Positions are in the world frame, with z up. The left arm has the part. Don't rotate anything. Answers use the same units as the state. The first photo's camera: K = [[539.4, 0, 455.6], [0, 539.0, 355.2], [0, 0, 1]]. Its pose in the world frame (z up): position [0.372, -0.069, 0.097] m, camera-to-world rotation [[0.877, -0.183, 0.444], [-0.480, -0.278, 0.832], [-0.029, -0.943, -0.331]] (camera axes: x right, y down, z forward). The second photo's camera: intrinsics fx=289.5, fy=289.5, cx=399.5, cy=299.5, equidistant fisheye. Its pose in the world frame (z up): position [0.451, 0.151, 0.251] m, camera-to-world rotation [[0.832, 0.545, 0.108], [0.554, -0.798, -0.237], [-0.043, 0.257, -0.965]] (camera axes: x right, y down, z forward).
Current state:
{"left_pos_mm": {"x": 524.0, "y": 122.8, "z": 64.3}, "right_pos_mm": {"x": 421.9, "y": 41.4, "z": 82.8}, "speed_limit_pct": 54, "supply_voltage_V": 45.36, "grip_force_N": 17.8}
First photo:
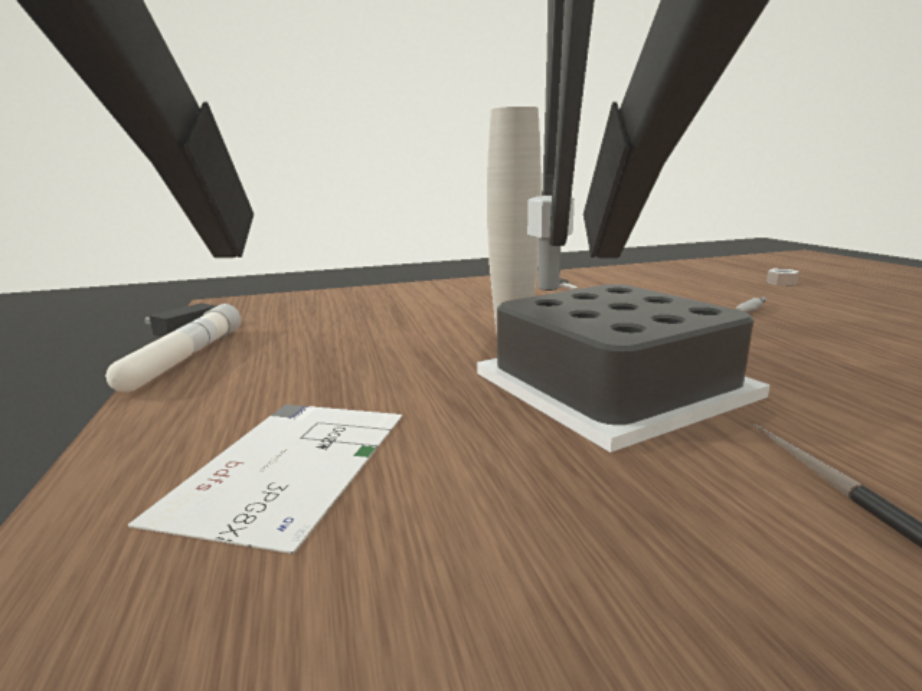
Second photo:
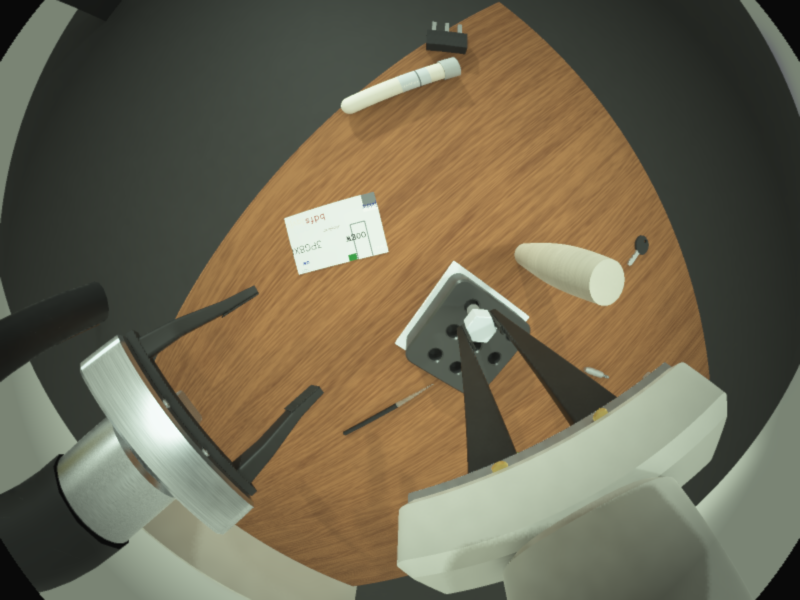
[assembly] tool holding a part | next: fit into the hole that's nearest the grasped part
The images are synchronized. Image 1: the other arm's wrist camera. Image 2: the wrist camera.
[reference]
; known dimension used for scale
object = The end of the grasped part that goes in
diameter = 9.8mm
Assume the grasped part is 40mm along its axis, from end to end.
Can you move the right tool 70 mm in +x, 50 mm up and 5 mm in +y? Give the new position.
{"x": 491.9, "y": 46.4, "z": 132.8}
